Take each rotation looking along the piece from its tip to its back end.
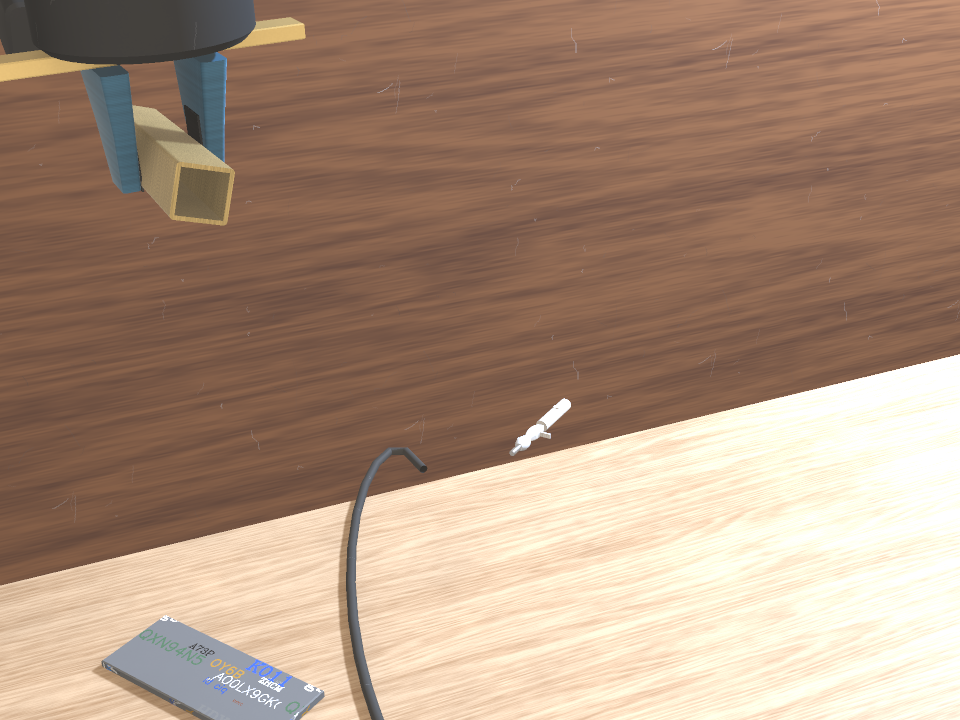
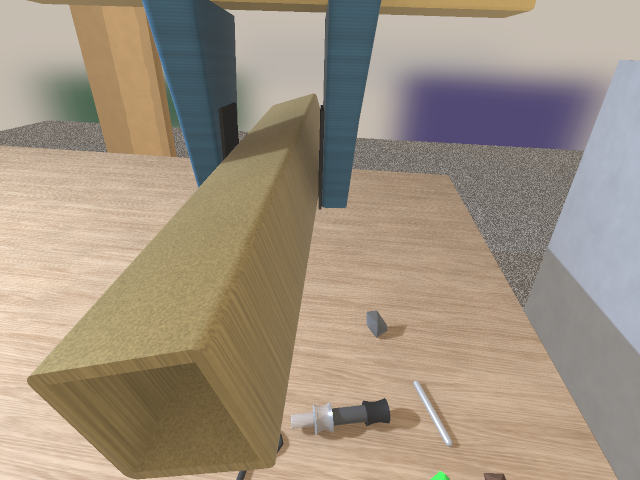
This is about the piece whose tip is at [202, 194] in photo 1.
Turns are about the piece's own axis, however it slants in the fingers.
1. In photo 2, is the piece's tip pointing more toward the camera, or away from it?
away

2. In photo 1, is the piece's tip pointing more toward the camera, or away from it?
toward

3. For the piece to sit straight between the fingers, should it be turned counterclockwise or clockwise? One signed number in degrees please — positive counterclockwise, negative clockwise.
17.4
